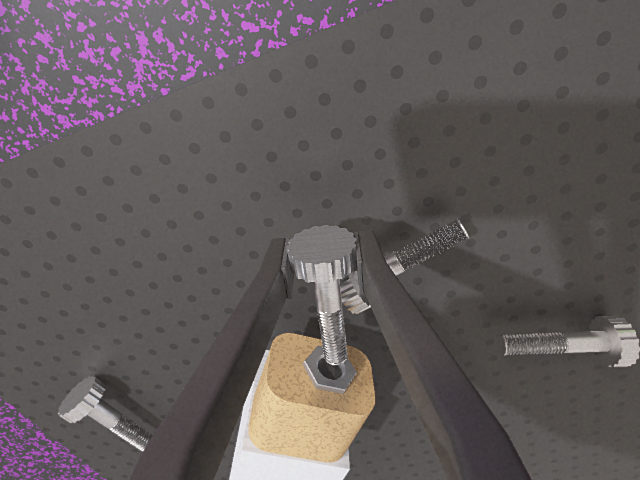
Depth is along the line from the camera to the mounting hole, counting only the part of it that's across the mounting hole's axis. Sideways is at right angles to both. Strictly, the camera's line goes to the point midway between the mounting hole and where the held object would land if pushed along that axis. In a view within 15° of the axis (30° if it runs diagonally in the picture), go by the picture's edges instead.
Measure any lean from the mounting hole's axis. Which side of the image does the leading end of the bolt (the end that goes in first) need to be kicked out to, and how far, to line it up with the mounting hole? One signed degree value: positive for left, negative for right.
22°
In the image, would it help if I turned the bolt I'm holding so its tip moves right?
No
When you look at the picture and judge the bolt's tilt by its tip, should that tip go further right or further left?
The tip should go further left.
